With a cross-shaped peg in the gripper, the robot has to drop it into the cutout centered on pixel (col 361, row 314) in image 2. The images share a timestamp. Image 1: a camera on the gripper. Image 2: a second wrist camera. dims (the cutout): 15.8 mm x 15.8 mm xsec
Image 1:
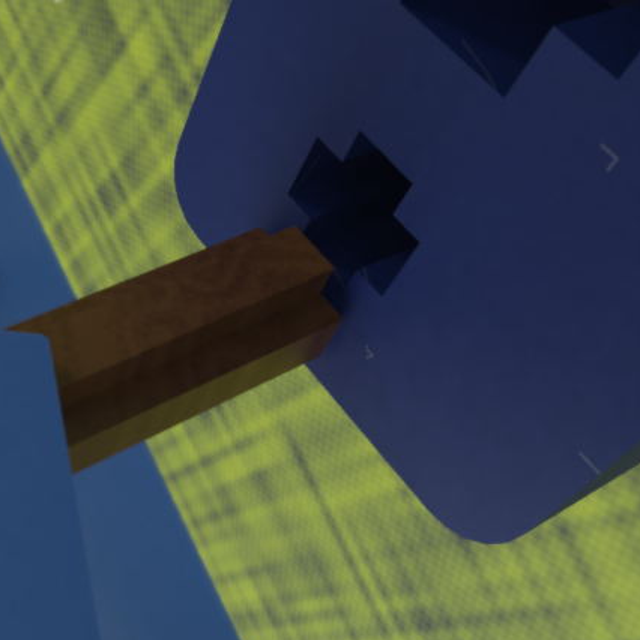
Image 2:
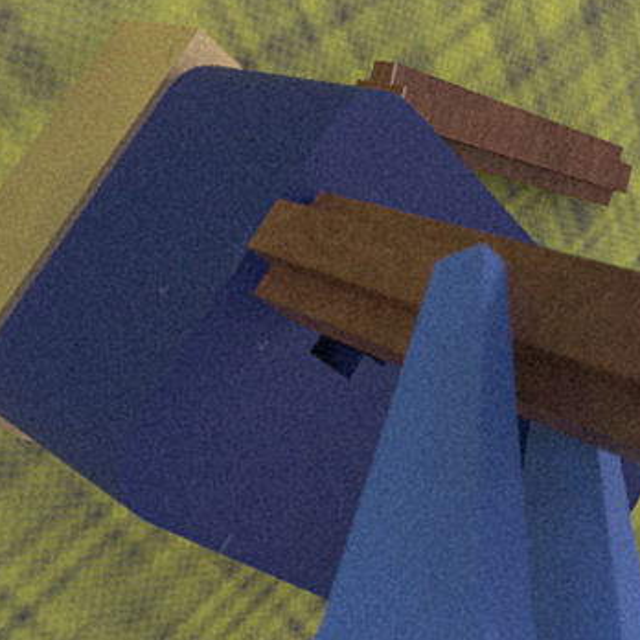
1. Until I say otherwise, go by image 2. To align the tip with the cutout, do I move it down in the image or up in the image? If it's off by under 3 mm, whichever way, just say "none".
Down
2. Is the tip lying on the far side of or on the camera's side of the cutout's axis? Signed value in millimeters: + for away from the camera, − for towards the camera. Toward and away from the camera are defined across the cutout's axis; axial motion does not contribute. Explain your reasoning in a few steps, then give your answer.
Image 2: tip at (305, 256), cutout at (361, 314)
Image 1: tip at (291, 290), cutout at (349, 216)
Let g be the gap along the axis, d the offset away from image 2's camera, and s the offset downward in image 2
s ≈ -4.5 mm
In image 2 it looks -8.6 mm out along the axis: 0.65 g + 0.76 d + 0.02 s = -8.6
In image 1 it looks 8.2 mm out along the axis: 0.71 g - 0.48 d - 0.52 s = 8.2
Solving: g = 0.4 mm, d = -11.6 mm
Final answer: -11.6
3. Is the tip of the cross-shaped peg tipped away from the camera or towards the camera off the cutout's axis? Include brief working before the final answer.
Tip at (305, 256)
50 mm back along its center line: (618, 360)
If it were straight, that would be at (632, 364)
The difference has a component of 13.6 px towards the camera
At about 6.51 px/mm, that's 13.6 / 6.51 = 2.1 mm
Its tail end leans asin(2.1 / 50) = 2° that way, so its tip points away from the camera
Final answer: Away
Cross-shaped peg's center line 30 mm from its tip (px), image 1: (71, 387)
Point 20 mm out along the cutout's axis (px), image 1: (198, 272)
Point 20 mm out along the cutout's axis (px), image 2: (467, 353)
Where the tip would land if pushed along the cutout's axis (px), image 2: (302, 255)
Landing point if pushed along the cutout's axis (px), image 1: (294, 289)
